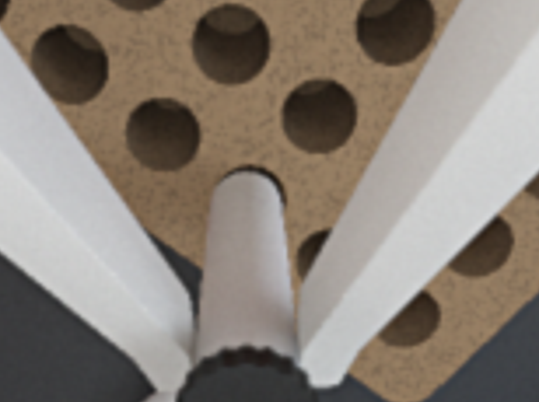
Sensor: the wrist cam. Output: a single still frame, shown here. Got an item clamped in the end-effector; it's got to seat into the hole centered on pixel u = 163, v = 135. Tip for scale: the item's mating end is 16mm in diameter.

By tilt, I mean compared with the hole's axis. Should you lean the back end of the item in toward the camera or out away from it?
away
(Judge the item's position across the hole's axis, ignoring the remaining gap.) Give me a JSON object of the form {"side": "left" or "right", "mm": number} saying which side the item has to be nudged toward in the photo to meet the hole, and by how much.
{"side": "left", "mm": 20}
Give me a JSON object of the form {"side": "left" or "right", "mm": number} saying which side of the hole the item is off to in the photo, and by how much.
{"side": "right", "mm": 20}
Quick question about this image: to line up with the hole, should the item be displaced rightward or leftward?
It should be displaced leftward.
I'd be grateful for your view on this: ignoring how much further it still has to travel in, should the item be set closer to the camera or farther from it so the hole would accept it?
closer
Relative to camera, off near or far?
Far
